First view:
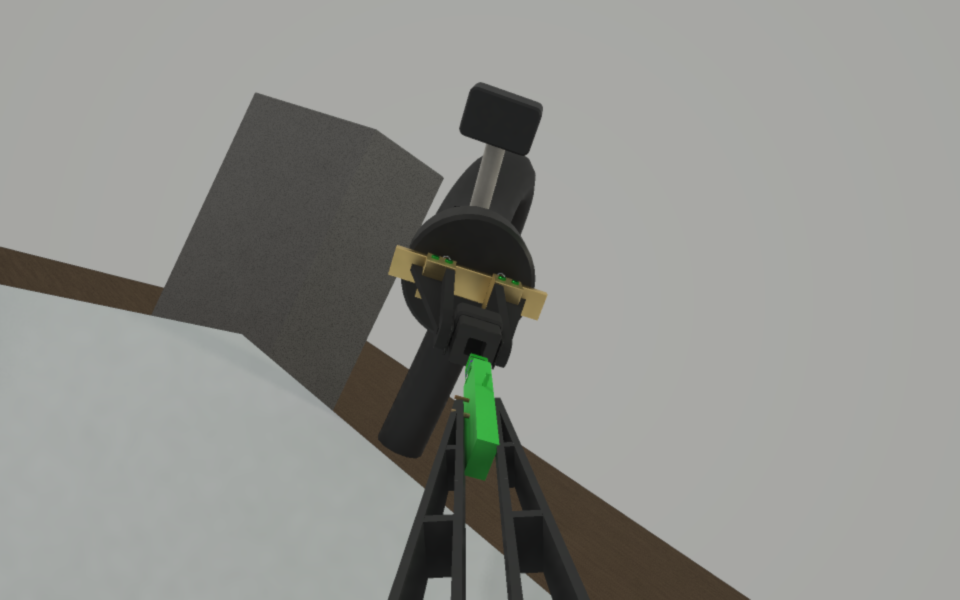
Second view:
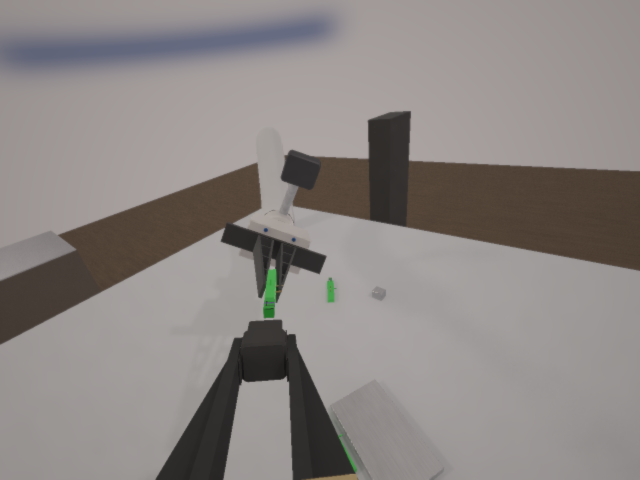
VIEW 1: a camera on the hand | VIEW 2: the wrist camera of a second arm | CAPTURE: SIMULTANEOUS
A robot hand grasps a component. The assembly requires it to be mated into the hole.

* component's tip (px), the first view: [476, 363]
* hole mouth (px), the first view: [474, 348]
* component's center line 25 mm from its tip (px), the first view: [477, 394]
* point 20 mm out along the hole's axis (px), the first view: [476, 369]
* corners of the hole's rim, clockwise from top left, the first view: [468, 337], [487, 342], [480, 359], [462, 354]
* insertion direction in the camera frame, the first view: [-0.04, -0.31, 0.95]
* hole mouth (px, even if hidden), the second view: [266, 334]
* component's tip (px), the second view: [268, 313]
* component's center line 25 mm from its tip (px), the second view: [270, 295]
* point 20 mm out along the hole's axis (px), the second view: [267, 316]
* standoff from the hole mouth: 19.9 mm
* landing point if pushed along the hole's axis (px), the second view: [267, 331]
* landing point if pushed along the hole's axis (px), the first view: [474, 343]

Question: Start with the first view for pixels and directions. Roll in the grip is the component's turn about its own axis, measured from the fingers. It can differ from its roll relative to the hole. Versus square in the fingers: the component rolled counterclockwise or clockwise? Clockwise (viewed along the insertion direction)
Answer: clockwise

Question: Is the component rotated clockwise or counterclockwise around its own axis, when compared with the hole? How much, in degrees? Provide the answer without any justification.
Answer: 0 degrees

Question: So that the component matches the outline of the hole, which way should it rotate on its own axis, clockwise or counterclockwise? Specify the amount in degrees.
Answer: 0 degrees

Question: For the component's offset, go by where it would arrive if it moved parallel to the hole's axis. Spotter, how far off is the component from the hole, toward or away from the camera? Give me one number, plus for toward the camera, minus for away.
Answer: +2.2 mm

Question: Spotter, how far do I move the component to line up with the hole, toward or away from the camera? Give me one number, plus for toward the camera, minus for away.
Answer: -2.2 mm
